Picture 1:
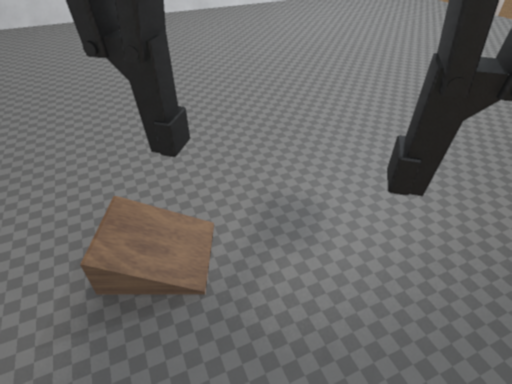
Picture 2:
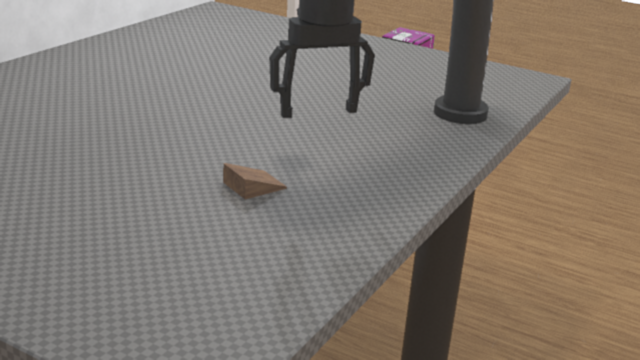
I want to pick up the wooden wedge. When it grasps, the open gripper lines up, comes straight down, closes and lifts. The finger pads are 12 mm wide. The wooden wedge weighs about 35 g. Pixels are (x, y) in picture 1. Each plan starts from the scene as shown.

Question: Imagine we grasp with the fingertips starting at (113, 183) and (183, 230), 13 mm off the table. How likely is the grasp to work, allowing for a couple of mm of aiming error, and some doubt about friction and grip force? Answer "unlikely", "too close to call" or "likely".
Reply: unlikely

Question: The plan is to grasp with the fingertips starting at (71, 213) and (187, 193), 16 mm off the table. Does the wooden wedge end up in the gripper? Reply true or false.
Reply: false
